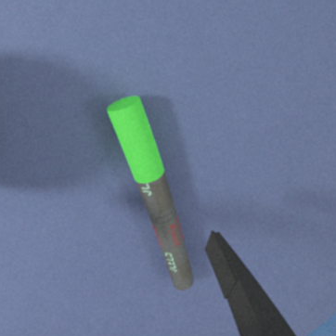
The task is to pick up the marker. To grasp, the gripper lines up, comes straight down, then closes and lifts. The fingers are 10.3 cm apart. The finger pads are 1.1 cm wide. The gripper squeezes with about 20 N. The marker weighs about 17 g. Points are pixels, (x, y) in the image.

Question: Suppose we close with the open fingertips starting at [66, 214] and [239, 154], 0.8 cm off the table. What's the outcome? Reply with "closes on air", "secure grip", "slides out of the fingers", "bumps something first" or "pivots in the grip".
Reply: secure grip
